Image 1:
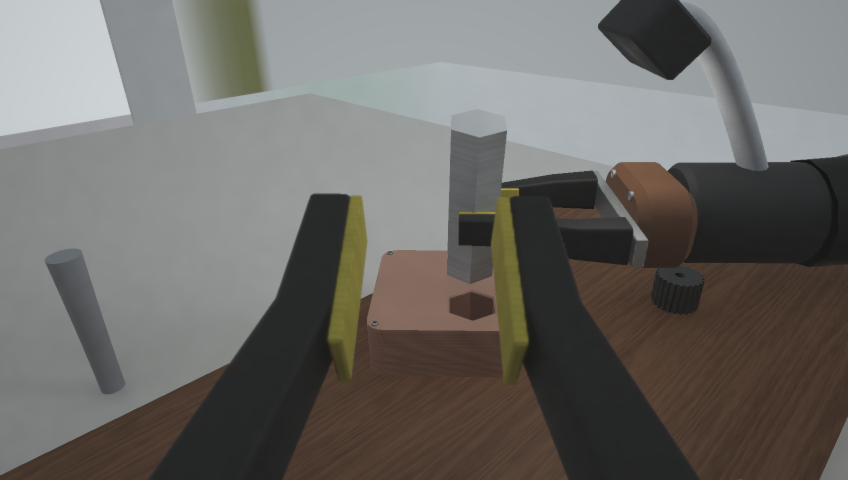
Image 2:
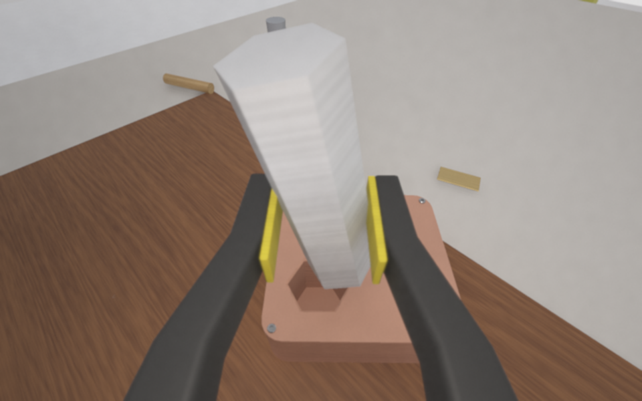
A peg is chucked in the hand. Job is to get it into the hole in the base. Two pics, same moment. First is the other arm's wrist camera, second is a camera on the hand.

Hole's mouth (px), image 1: (471, 304)
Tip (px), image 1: (469, 266)
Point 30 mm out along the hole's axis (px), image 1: (472, 262)
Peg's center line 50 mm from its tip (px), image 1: (473, 200)
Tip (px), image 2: (341, 260)
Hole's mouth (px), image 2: (318, 283)
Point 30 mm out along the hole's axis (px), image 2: (318, 252)
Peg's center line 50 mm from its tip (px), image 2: (319, 189)
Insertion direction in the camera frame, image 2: [0.00, 0.67, 0.74]
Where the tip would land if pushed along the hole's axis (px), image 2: (339, 280)
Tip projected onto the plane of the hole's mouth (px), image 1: (468, 294)
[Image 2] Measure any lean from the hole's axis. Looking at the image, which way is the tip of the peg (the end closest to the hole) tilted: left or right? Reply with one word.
right
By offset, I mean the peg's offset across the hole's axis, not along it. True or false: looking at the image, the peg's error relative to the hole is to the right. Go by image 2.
True
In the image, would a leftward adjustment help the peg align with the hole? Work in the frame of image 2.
Yes
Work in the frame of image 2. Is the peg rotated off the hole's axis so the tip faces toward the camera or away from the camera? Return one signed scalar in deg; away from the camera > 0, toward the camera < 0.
+2.0
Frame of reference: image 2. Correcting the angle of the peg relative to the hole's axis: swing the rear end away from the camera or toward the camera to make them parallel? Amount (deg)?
Away, 2.0 degrees
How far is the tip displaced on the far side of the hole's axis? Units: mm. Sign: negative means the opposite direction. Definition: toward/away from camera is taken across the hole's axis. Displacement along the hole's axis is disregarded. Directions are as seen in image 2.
+2.2
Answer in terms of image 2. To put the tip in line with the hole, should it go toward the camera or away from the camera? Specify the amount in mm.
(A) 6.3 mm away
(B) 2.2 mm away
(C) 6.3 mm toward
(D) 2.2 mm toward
D
